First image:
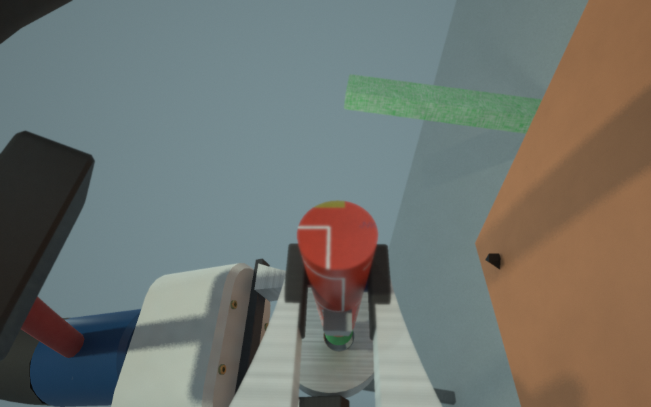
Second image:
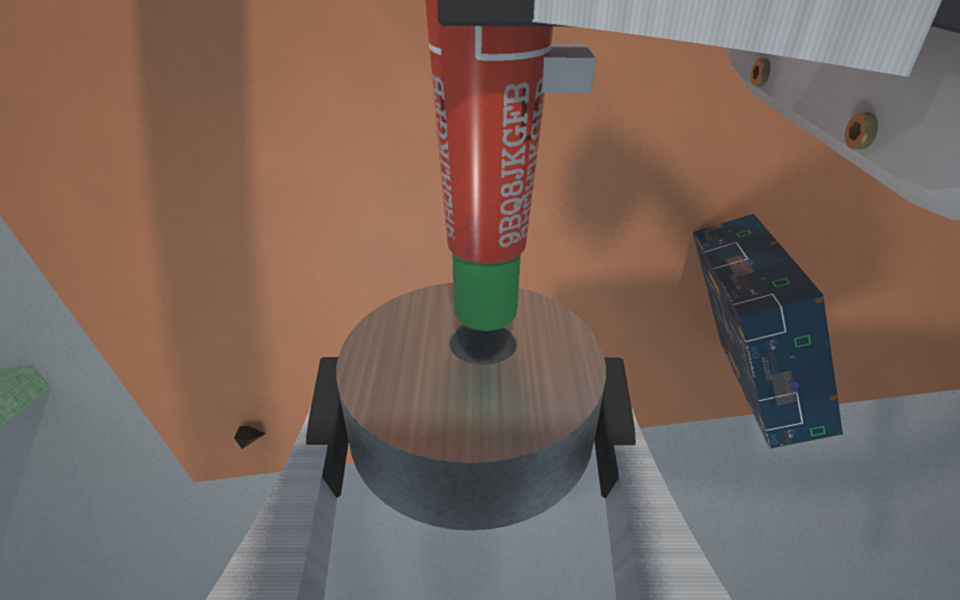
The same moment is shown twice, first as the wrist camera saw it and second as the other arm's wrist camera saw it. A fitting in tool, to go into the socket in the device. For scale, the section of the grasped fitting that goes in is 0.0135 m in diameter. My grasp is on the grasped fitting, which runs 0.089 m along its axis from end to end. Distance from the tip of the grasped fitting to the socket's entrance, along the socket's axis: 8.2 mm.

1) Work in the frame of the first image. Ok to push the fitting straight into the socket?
Yes. It's lined up and straight, so slide it straight in.
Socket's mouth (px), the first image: (338, 335)
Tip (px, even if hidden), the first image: (338, 331)
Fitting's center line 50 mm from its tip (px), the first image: (338, 288)
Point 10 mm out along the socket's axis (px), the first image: (338, 329)
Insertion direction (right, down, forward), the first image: [0.03, 0.59, 0.81]
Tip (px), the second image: (485, 311)
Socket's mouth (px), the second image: (483, 341)
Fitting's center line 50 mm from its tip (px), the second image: (489, 60)
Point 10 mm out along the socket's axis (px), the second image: (483, 304)
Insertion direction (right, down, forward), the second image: [-0.01, 0.82, 0.58]
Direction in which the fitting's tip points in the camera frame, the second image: [-0.01, 0.82, 0.58]
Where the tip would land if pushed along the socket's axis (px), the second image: (485, 341)
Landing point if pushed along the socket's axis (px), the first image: (338, 336)
